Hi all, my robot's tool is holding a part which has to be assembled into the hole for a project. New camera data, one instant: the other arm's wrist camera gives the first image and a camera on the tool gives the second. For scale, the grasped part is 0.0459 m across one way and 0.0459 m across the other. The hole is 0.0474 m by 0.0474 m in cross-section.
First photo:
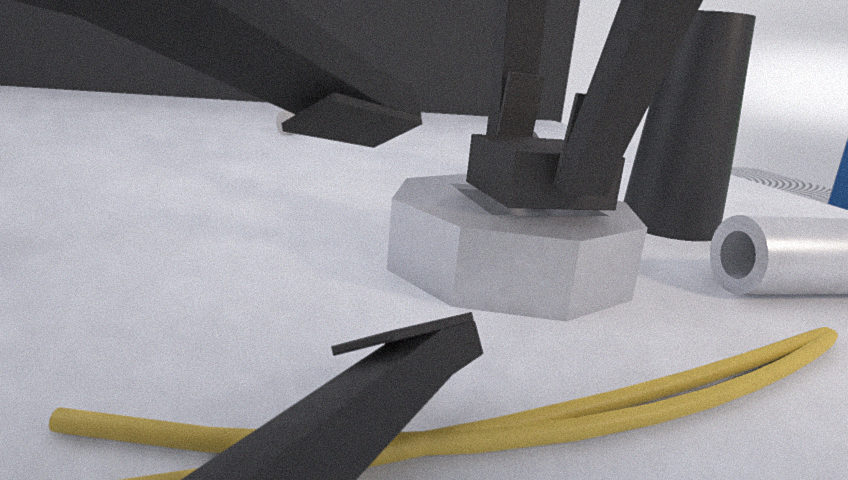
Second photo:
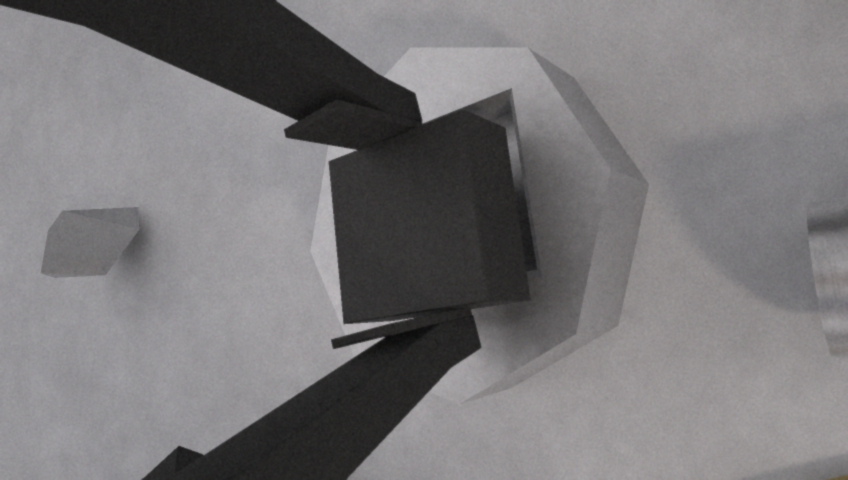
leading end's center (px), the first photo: (536, 195)
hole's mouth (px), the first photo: (524, 198)
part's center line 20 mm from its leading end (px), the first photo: (543, 147)
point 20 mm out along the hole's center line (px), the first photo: (531, 152)
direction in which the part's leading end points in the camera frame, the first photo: [-0.09, 0.95, 0.28]
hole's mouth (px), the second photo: (447, 202)
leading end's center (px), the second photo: (446, 230)
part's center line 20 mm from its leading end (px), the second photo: (401, 223)
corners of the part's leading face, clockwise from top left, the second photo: (377, 172), (506, 128), (531, 300), (392, 321)
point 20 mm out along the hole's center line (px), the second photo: (403, 195)
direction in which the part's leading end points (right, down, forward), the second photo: [0.60, 0.07, 0.80]
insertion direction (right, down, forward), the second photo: [0.61, 0.05, 0.79]
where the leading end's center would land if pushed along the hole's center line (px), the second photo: (453, 230)
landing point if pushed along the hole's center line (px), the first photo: (535, 204)
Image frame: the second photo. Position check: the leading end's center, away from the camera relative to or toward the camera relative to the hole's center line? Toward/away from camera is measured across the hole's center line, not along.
toward
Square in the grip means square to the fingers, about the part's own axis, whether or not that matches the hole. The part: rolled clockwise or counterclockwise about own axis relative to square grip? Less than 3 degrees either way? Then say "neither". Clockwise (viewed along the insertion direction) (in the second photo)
clockwise
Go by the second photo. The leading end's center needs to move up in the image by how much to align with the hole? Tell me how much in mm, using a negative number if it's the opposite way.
+8
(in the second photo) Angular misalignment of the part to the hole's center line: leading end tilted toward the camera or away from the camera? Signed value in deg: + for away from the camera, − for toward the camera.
0
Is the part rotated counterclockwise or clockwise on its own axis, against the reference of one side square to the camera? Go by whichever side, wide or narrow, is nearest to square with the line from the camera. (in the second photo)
counterclockwise
